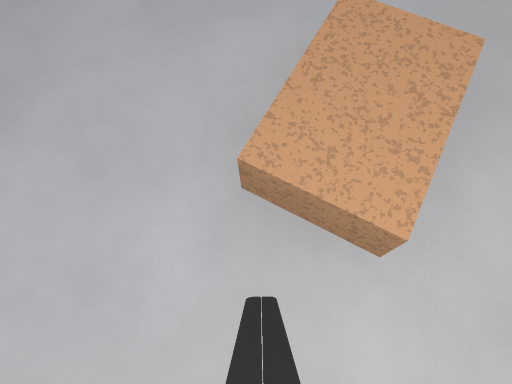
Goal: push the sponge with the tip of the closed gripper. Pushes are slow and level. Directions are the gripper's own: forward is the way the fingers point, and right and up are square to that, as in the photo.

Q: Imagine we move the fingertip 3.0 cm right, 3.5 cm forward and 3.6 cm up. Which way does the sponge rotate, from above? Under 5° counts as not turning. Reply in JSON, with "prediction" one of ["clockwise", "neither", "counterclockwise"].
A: {"prediction": "neither"}
